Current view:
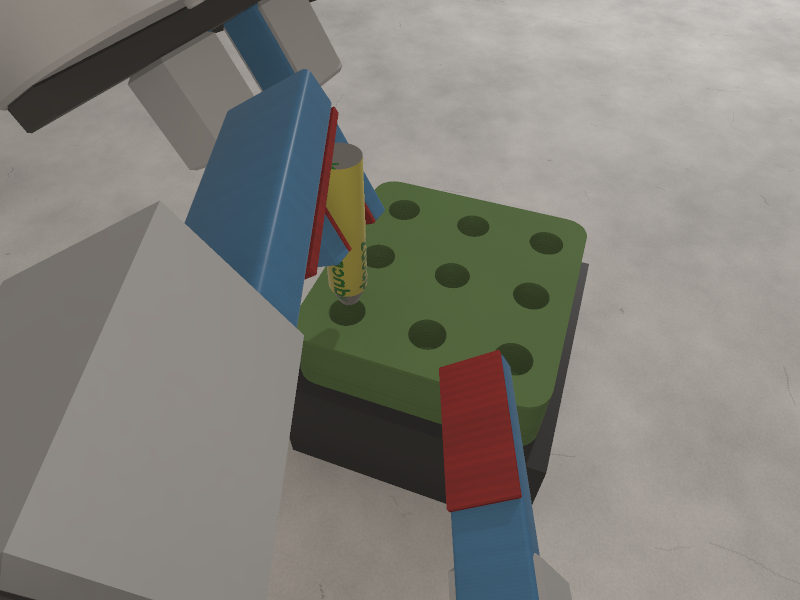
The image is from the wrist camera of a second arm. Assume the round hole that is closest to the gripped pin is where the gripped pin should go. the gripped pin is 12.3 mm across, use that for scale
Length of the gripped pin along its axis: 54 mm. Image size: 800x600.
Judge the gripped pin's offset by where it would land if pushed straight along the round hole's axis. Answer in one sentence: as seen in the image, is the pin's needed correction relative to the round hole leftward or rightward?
Its needed correction is leftward.
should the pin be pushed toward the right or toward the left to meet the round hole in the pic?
toward the left
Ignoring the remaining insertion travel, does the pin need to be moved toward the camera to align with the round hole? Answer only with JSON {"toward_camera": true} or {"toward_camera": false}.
{"toward_camera": false}
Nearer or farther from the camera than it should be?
nearer
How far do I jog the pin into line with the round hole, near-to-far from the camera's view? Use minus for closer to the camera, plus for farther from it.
+1 mm
